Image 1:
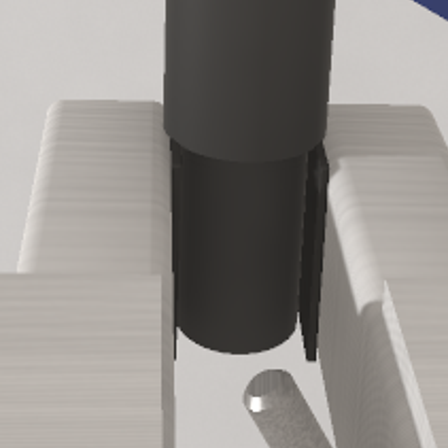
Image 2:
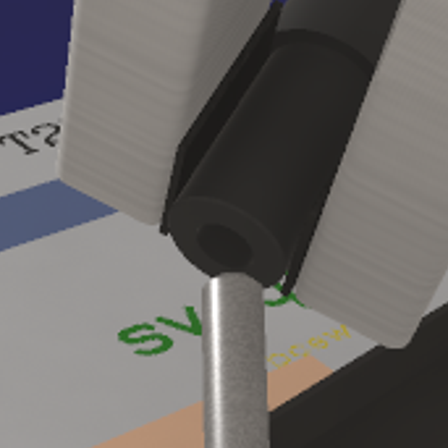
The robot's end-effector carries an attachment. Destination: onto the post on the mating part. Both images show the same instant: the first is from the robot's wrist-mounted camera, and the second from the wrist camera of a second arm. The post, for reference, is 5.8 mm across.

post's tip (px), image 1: (263, 383)
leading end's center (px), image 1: (235, 319)
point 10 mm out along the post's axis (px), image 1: (222, 311)
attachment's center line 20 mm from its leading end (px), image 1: (243, 149)
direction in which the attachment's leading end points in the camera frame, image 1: [-0.02, 0.94, 0.34]
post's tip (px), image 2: (232, 283)
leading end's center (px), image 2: (224, 246)
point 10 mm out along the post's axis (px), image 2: (229, 194)
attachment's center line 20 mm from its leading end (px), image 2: (310, 108)
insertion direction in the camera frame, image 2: [0.00, 0.89, -0.46]
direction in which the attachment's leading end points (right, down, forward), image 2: [-0.47, 0.75, -0.46]
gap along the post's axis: 6.2 mm
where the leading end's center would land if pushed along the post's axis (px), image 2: (225, 301)
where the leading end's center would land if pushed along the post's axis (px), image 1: (260, 363)
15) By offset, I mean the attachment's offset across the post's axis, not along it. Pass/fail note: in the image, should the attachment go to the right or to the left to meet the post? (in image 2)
To the right
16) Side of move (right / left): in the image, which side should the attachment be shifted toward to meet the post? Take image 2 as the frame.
Right
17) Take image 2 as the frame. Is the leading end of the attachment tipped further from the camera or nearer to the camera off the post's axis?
nearer
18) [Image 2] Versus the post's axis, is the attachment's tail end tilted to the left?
no
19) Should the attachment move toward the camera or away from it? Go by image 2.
toward
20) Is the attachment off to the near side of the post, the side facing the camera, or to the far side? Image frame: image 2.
far
